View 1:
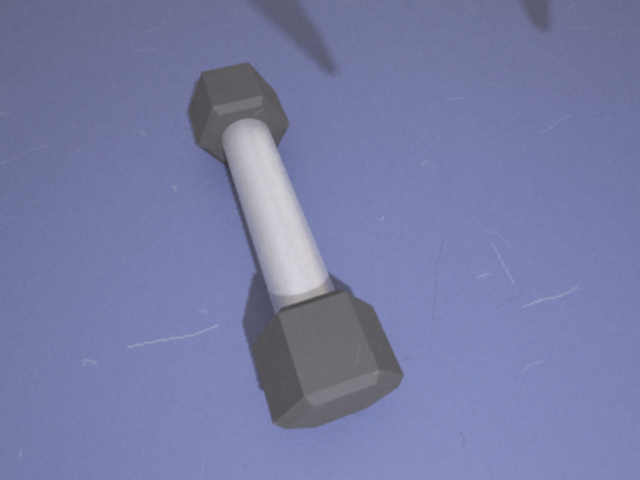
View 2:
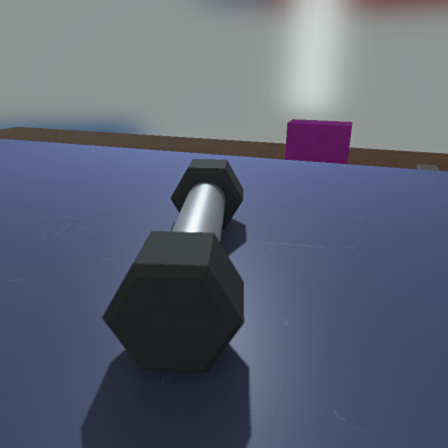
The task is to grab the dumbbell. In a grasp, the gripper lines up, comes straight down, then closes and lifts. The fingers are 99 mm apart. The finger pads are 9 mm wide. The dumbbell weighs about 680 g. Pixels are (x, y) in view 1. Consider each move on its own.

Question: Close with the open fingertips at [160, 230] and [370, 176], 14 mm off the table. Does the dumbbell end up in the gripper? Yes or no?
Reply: Yes

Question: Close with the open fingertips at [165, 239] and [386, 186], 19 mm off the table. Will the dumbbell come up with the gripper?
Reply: Yes.

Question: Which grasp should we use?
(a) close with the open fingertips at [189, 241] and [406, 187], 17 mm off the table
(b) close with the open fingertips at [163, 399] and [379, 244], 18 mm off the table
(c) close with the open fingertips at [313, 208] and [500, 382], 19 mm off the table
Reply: (a)
